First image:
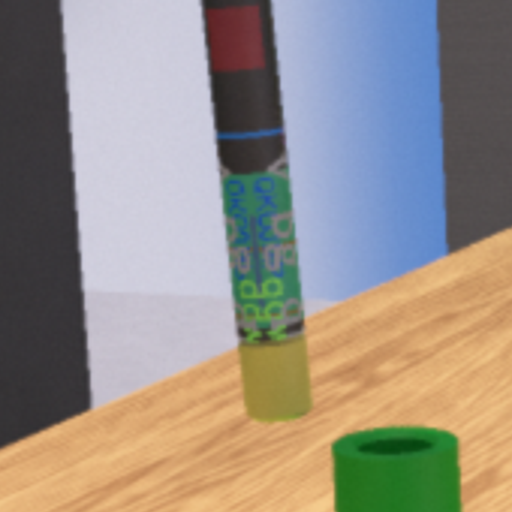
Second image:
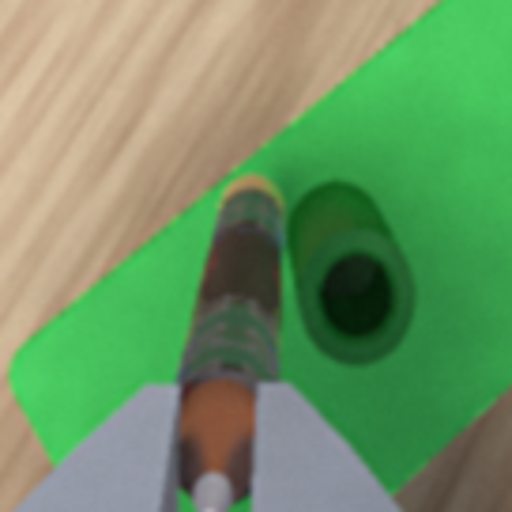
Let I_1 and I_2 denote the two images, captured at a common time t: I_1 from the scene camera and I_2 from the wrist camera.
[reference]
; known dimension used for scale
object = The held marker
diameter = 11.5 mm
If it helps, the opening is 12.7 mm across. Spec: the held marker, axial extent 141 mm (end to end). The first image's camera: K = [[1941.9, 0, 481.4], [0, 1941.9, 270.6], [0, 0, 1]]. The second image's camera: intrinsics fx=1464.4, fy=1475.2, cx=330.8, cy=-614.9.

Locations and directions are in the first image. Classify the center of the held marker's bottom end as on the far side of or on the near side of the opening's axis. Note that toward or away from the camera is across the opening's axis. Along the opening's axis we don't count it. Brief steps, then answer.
The first image: leading end at (279, 415), opening at (395, 442)
The second image: leading end at (251, 211), opening at (357, 296)
Let g be the gap along the axis, d the offset away from the first image's camera, and s the offset to the right in the first image
s ≈ -18.8 mm
In the first image it looks 5.6 mm out along the axis: 0.97 g + 0.26 d + 0.01 s = 5.6
In the second image it looks -18.8 mm out along the axis: 0.22 g - 0.9 d + 0.37 s = -18.8
Solving: g = 2.3 mm, d = 13.7 mm
So: Far side
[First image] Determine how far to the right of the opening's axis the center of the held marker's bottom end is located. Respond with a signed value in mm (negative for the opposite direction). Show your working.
Leading end at (279, 415), opening at (395, 442)
Gap along the axis ≈ 2.3 mm
Pushed straight in, it lands at (280, 428)
Its miss has a component of 113.5 px left
Scale that way ≈ 6.04 px/mm
Offset = 113.5 / 6.04 = 18.8 mm
So: -18.8
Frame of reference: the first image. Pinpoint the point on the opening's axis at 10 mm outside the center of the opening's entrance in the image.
(392, 382)
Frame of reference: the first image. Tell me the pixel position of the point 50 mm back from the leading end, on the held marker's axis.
(248, 120)
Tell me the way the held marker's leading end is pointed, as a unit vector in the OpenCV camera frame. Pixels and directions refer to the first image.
[0.08, 0.98, 0.17]
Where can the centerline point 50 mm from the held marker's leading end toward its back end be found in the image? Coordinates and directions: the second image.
(242, 276)
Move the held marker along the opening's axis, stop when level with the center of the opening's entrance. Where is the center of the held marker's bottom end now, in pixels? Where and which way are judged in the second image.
(251, 208)
